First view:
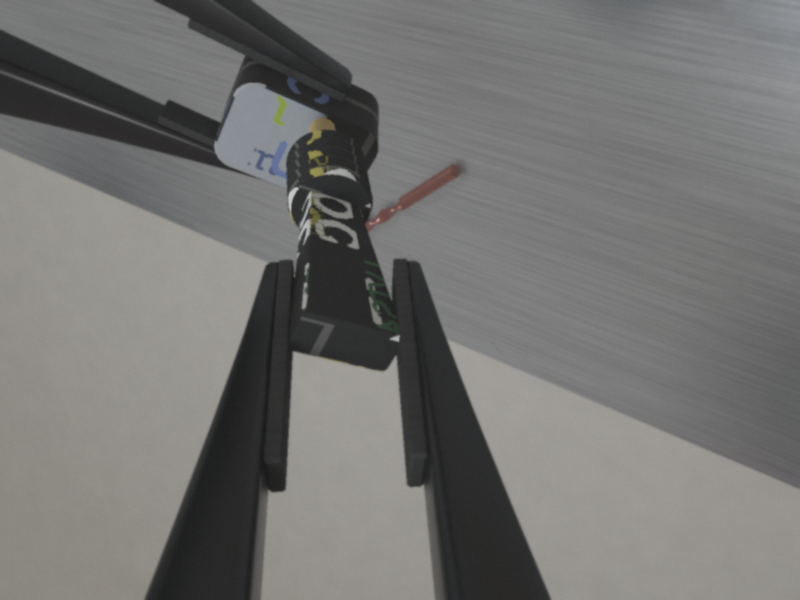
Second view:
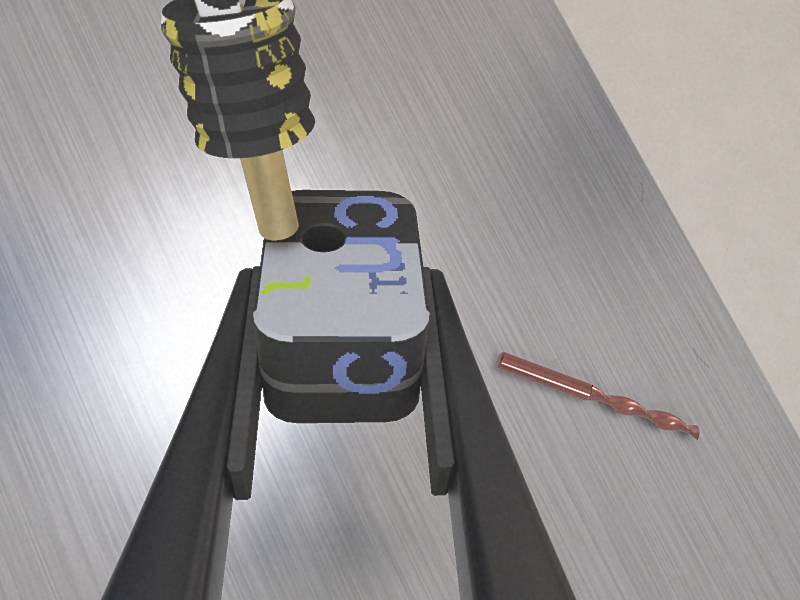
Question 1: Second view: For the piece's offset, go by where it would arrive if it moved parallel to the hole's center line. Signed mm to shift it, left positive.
-6.9 mm
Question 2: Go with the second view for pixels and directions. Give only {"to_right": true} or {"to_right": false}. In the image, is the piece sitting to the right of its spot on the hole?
{"to_right": false}
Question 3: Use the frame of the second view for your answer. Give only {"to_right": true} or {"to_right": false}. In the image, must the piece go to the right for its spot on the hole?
{"to_right": true}
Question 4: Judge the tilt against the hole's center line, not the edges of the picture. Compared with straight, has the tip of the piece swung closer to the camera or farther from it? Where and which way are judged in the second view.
closer
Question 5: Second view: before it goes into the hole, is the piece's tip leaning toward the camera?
yes
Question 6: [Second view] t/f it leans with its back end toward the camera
false
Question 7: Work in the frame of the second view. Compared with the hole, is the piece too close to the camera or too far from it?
Too close
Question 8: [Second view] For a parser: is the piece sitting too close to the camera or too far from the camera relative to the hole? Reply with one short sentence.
It is too close to the camera.
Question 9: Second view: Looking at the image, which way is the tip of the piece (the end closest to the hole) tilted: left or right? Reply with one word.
right
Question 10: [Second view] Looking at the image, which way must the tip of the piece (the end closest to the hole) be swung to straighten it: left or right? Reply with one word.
left
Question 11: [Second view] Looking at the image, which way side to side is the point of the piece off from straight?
Right
